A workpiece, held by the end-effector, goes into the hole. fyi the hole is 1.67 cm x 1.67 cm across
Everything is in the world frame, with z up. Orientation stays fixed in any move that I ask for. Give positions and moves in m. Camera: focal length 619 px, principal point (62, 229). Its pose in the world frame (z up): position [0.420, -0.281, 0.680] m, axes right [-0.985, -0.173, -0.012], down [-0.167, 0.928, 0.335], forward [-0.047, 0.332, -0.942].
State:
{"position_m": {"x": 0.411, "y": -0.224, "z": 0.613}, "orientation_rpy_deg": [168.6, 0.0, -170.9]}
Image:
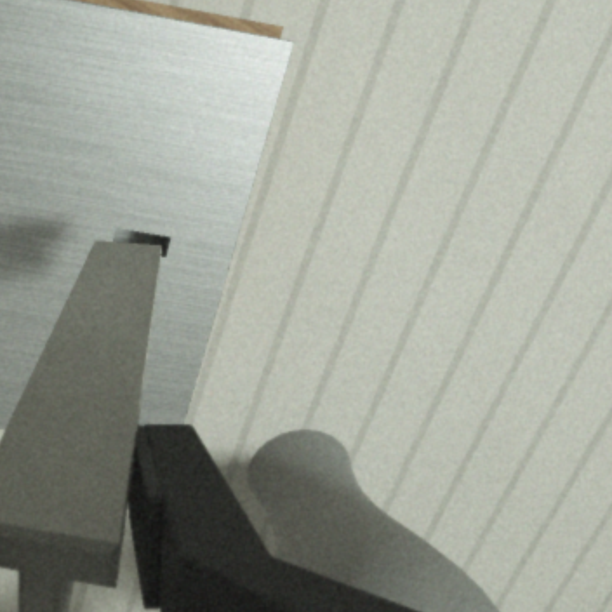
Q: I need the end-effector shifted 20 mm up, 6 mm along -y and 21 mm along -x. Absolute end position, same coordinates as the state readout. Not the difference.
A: {"x": 0.390, "y": -0.230, "z": 0.633}
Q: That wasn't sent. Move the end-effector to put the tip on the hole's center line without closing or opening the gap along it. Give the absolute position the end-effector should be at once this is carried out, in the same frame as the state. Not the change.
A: {"x": 0.403, "y": -0.215, "z": 0.613}
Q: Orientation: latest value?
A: [168.6, 0.0, -170.9]
